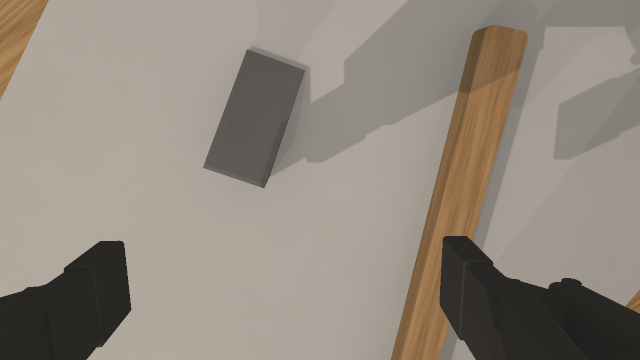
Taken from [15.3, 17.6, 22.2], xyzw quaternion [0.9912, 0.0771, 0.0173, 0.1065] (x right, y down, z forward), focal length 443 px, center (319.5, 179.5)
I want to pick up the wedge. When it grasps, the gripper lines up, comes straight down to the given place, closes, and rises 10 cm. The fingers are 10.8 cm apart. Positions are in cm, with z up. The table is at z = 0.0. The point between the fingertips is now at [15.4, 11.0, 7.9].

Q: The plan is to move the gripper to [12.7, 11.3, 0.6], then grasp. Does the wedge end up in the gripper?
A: No.

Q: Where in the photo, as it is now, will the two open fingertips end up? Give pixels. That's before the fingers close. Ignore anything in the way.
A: [133, 200] and [348, 198]

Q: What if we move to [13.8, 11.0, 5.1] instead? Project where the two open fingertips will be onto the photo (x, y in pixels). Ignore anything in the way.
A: [117, 241] and [384, 238]

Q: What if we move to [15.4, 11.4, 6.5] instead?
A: [143, 252] and [432, 248]
